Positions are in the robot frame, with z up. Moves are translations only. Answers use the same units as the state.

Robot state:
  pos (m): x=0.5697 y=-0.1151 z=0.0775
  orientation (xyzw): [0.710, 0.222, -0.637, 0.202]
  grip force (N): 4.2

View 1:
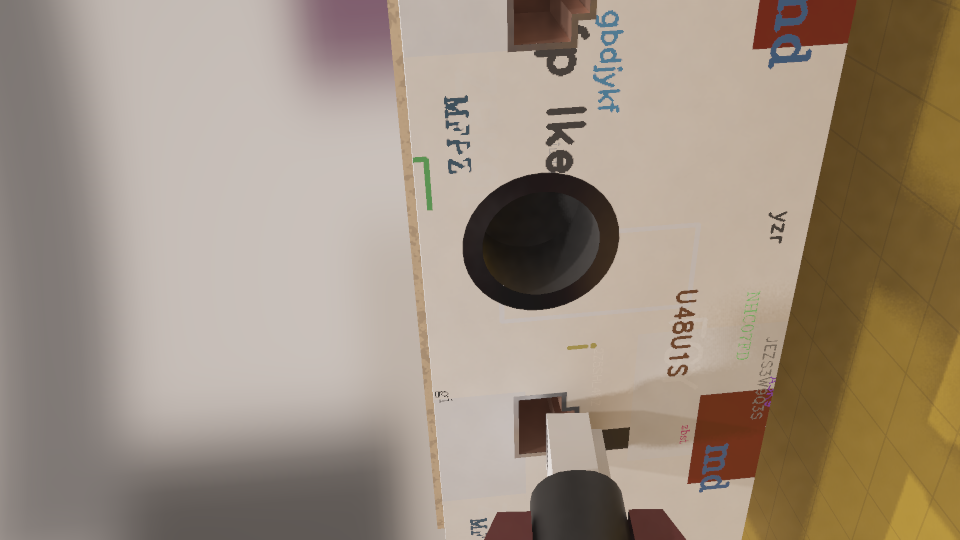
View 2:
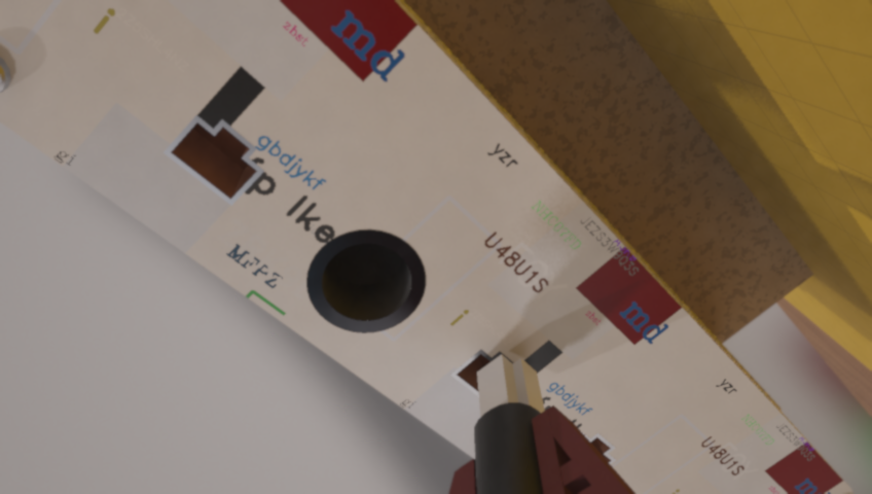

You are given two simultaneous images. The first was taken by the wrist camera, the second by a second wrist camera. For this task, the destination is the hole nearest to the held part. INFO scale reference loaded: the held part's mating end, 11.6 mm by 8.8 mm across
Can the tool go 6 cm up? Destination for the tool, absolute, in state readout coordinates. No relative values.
x=0.5697 y=-0.1151 z=0.1375
